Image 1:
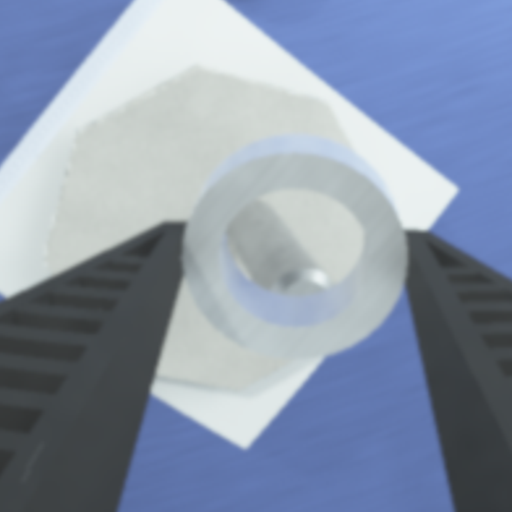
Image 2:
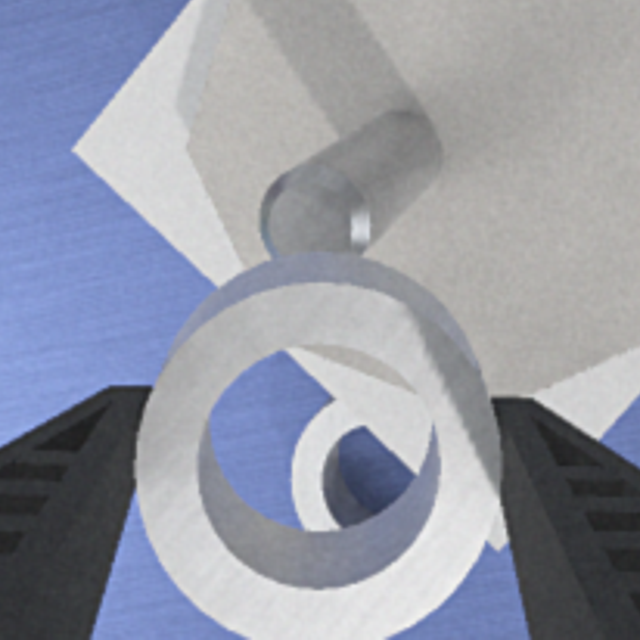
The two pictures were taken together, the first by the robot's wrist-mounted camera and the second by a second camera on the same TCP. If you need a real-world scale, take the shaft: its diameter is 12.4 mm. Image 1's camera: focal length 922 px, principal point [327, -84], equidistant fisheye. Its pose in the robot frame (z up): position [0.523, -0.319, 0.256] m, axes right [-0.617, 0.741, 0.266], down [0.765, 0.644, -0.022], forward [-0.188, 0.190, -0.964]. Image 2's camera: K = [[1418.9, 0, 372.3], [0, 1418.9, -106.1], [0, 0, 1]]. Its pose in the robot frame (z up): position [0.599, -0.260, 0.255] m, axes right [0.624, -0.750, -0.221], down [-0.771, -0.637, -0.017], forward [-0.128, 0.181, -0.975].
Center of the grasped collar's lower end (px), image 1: [295, 233]
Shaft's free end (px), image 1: [304, 304]
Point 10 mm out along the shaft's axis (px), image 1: [319, 326]
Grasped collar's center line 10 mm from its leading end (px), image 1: [294, 254]
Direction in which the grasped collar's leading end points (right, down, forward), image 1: [-0.02, 0.02, 1.00]
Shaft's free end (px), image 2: [310, 225]
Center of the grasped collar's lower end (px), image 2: [321, 418]
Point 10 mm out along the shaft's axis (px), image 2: [283, 247]
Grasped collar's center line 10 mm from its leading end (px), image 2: [319, 457]
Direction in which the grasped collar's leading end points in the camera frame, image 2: [-0.02, 0.02, 1.00]
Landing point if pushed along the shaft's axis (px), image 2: [344, 386]
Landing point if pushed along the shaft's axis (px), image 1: [281, 216]

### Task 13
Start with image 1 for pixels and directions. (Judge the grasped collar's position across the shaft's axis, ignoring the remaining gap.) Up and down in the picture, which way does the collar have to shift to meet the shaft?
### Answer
Down

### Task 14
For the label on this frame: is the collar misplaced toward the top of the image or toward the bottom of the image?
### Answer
Top

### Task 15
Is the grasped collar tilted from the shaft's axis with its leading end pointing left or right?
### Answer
Right

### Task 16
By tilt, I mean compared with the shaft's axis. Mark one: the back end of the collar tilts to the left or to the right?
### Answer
left

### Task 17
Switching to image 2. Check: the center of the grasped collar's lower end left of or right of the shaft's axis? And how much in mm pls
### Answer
Right, 3.8 mm

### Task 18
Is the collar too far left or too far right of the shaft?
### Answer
right
